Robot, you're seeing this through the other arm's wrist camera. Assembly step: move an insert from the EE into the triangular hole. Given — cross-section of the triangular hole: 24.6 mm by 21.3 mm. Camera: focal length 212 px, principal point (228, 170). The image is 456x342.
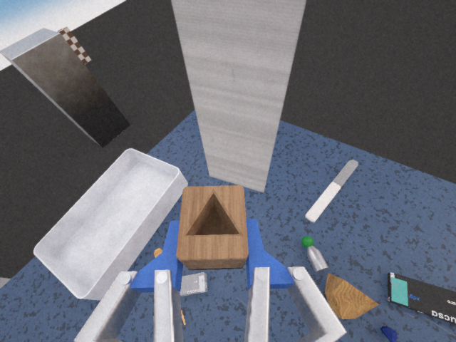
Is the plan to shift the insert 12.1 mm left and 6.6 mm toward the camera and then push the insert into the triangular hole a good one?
Not yet. Tilt the insert's rear end 2.3° right, pivoting on its leading end. Twist it 22.0° counterclockwise, as seen from its rear end. Then make that move, and slide it straight in.
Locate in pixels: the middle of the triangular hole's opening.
(212, 218)
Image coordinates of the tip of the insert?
(241, 172)
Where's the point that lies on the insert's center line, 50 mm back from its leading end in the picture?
(244, 12)
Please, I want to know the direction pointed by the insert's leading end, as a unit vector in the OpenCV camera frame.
[0.04, 0.54, 0.84]
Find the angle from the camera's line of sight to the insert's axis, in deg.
32.4°
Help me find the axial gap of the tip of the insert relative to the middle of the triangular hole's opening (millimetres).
30.4 mm
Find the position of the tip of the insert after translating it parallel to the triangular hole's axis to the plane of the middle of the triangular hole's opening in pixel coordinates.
(237, 205)
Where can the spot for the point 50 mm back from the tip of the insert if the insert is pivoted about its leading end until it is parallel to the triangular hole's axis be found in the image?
(257, 13)
